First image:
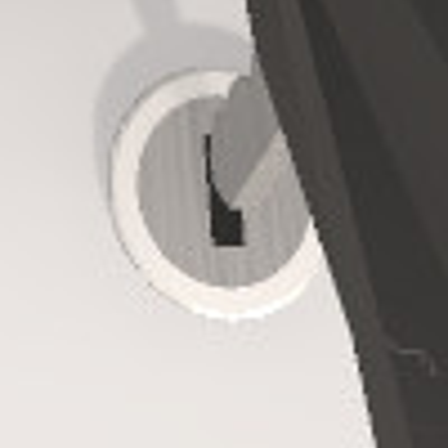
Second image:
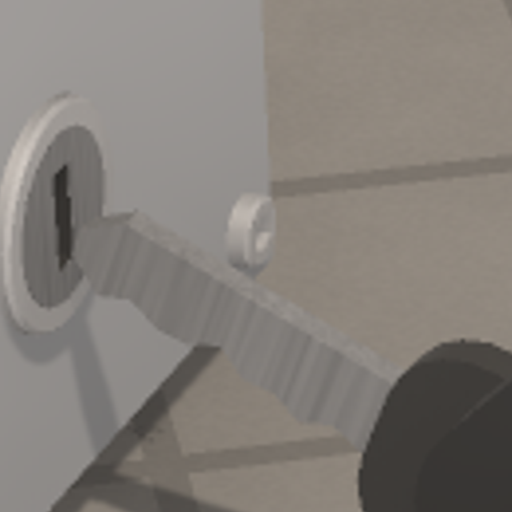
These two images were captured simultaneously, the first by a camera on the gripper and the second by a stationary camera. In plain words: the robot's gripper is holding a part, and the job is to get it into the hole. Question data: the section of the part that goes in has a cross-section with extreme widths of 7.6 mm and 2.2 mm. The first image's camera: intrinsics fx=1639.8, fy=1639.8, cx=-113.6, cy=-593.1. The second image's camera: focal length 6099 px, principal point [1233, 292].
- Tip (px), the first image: [225, 171]
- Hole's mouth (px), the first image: [223, 189]
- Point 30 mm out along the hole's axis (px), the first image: [326, 203]
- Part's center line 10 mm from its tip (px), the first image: [257, 118]
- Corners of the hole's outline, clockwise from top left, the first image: [202, 133], [235, 133], [245, 246], [212, 247]
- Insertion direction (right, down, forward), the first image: [-0.02, 0.41, 0.91]
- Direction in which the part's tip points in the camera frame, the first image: [-0.09, 0.71, 0.70]
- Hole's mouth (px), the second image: [63, 216]
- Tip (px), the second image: [82, 235]
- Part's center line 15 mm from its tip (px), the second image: [256, 339]
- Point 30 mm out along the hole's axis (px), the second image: [446, 285]
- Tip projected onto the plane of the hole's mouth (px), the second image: [64, 232]
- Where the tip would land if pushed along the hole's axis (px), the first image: [221, 170]
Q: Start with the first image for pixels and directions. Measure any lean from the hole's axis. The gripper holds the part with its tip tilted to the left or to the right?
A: The tip is tilted to the left.
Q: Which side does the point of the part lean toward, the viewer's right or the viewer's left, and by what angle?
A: The viewer's left, 3.9°
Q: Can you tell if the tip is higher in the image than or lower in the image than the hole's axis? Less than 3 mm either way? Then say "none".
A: none
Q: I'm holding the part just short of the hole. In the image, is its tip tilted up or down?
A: Down
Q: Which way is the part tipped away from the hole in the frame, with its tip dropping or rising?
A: dropping
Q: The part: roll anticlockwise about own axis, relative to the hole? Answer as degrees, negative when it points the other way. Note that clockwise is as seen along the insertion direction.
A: 0.0
